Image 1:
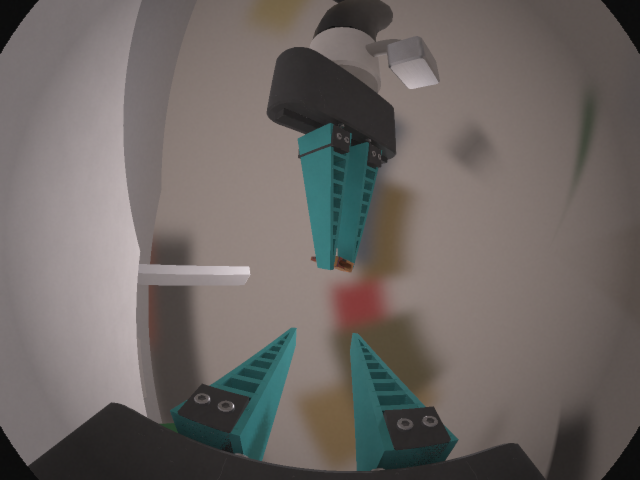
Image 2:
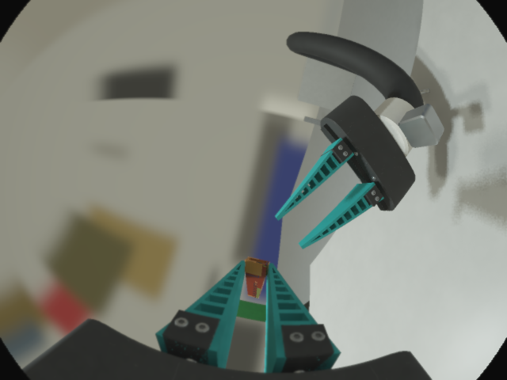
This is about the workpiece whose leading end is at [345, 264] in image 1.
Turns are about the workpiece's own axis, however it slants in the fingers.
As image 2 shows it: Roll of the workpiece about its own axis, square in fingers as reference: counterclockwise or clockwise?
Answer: Clockwise

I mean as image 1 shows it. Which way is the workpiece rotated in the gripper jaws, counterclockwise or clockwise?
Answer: Clockwise

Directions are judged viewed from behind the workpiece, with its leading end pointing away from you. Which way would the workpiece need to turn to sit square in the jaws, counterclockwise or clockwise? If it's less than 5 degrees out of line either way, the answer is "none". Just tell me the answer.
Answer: Clockwise

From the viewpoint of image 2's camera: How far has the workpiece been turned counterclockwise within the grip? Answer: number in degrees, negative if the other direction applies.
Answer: -18
